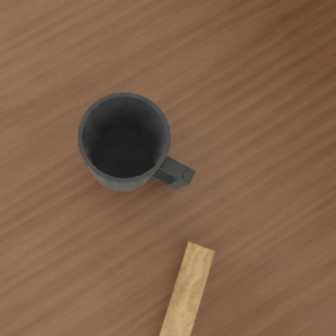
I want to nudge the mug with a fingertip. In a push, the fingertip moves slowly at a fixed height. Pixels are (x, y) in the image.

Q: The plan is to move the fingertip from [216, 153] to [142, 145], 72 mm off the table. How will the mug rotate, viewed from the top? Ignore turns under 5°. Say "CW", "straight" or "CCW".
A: straight
